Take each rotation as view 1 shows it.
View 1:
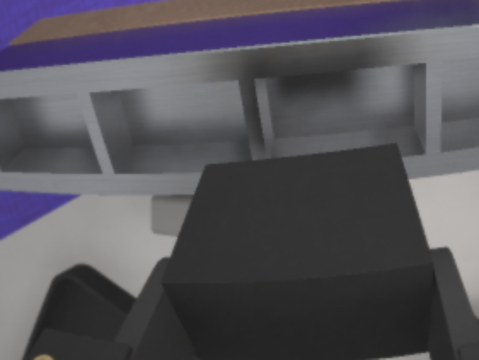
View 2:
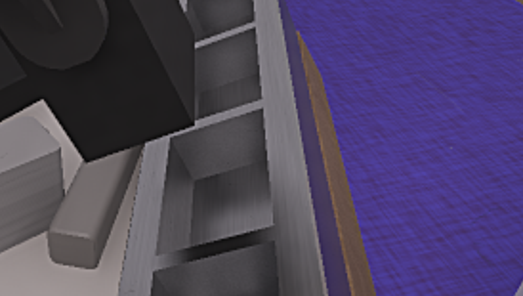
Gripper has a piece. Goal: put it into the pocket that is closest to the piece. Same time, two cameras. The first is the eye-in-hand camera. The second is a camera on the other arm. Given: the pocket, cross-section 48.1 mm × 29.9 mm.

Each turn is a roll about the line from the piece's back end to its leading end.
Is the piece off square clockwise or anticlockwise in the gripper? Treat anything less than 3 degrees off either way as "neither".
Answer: neither
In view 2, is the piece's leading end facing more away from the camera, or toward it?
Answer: Away
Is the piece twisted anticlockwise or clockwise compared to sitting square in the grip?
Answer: Anticlockwise
